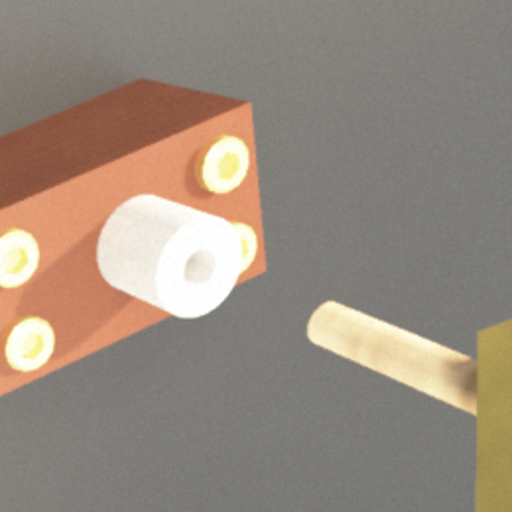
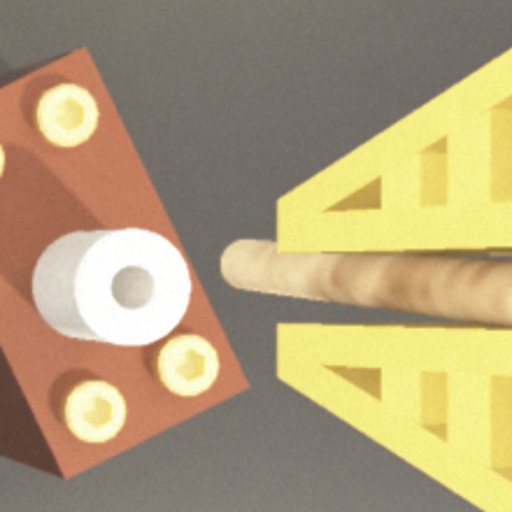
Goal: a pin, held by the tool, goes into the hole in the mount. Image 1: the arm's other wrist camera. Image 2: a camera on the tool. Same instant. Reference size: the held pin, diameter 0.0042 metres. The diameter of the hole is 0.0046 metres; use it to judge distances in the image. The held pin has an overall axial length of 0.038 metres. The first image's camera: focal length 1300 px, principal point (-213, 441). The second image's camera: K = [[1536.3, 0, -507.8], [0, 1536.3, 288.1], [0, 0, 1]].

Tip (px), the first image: (324, 322)
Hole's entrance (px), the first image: (201, 268)
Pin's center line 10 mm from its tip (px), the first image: (408, 358)
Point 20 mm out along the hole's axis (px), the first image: (335, 322)
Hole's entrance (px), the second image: (134, 287)
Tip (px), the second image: (245, 264)
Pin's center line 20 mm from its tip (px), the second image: (380, 279)
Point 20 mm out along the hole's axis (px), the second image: (237, 292)
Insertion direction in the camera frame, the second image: [-0.03, -0.02, 1.00]
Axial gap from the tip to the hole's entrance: 21.0 mm
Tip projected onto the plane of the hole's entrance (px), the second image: (135, 262)
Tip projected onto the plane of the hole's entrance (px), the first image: (184, 266)

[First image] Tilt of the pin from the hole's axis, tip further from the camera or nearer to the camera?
Nearer

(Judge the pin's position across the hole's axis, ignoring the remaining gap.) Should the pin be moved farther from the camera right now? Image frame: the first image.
Yes

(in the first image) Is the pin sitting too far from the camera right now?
No

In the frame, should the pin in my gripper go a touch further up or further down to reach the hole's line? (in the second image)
down

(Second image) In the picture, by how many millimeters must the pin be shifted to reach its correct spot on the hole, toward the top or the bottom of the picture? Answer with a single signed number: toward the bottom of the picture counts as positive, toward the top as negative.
+2.4 mm
